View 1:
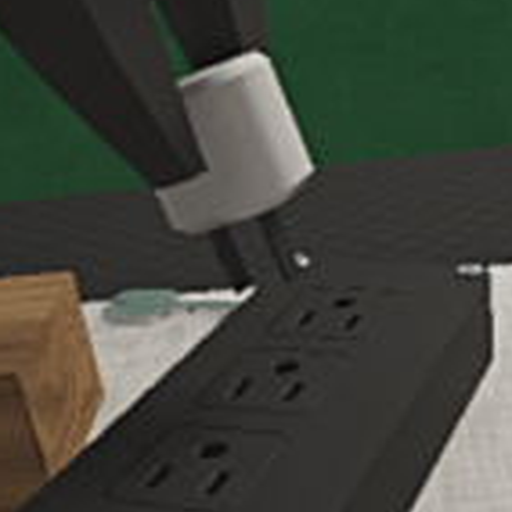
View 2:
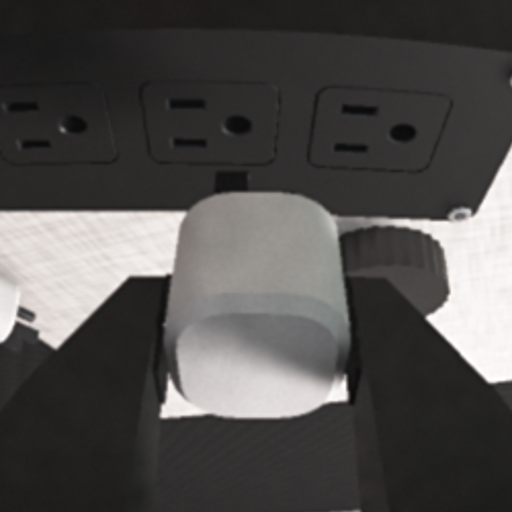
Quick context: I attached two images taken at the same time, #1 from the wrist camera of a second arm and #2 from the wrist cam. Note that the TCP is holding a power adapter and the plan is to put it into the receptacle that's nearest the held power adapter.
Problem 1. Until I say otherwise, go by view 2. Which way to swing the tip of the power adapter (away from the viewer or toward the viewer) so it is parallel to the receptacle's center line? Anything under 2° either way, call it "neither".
toward

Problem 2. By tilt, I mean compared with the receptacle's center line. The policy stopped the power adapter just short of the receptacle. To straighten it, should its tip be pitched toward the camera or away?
Its tip should be pitched toward the camera.
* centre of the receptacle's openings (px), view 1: (275, 378)
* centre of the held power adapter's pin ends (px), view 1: (277, 274)
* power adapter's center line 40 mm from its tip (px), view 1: (198, 96)
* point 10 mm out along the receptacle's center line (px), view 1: (268, 338)
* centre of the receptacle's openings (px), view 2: (210, 125)
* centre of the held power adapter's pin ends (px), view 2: (258, 198)
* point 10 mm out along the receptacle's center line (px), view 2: (207, 160)
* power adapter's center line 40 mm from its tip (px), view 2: (257, 352)
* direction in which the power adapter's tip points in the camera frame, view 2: [-0.04, -0.73, 0.69]
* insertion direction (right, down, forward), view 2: [-0.02, -0.89, 0.45]
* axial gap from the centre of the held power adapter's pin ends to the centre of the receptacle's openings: 20 mm
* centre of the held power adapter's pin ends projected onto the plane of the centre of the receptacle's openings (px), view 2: (259, 124)
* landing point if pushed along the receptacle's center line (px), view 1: (291, 357)
